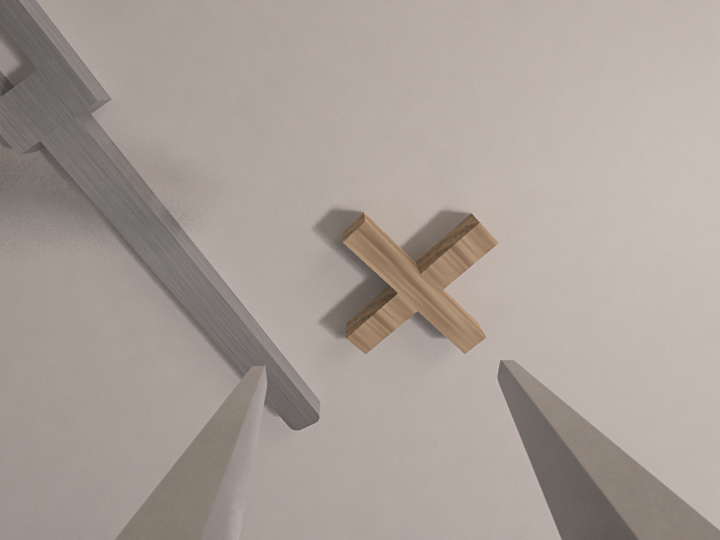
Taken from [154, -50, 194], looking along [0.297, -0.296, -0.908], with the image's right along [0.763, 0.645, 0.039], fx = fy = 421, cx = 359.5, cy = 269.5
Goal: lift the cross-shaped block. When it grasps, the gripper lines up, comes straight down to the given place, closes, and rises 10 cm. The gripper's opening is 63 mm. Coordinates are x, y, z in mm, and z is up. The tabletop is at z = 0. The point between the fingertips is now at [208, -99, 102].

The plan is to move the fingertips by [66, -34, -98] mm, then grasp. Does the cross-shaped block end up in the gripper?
No
